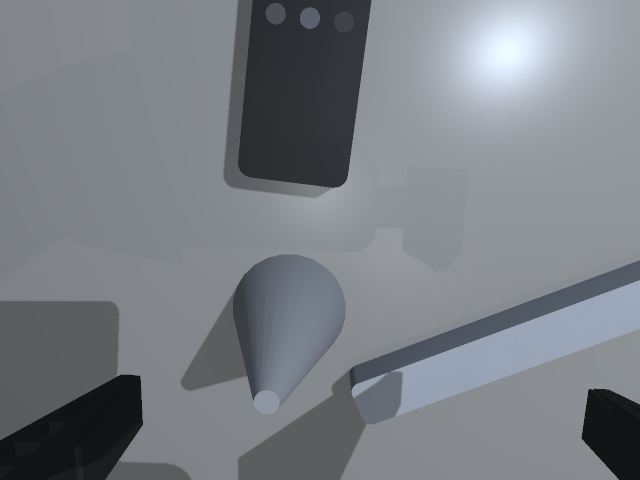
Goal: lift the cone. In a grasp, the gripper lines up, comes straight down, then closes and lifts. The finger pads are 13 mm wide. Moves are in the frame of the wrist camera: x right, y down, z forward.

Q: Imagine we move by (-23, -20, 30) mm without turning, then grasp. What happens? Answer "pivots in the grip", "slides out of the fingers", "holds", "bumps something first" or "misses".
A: misses

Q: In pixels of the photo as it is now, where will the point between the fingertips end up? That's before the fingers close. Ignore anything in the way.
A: (275, 300)

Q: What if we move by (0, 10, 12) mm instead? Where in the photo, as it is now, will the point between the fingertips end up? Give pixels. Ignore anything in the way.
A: (357, 428)
